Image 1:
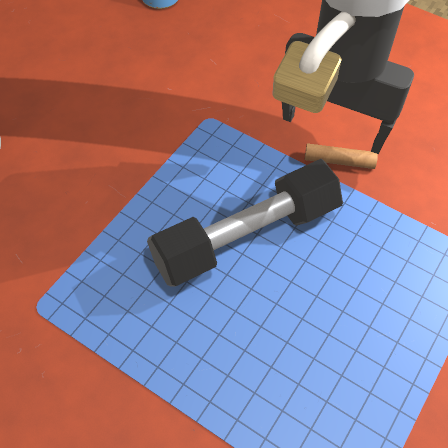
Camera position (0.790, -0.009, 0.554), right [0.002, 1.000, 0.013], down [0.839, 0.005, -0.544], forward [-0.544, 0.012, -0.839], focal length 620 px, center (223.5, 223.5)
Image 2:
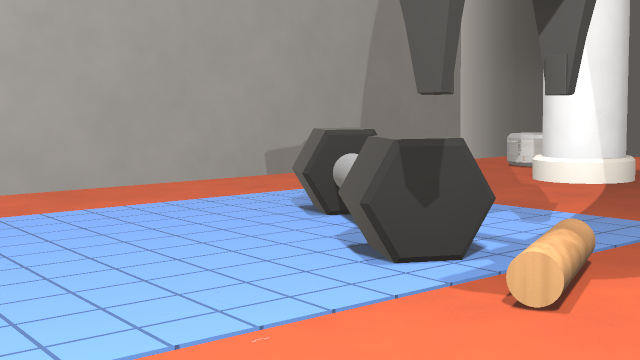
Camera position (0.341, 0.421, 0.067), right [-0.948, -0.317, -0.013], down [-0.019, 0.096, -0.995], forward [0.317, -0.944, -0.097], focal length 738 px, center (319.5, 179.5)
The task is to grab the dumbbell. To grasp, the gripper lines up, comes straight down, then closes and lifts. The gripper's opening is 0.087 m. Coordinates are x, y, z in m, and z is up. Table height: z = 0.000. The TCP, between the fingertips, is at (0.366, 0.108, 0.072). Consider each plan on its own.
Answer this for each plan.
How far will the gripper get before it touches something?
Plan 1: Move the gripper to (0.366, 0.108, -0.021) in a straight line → About 0.072 m
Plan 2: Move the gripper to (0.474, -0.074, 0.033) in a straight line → About 0.188 m
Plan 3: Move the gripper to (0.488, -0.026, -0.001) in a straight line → About 0.148 m
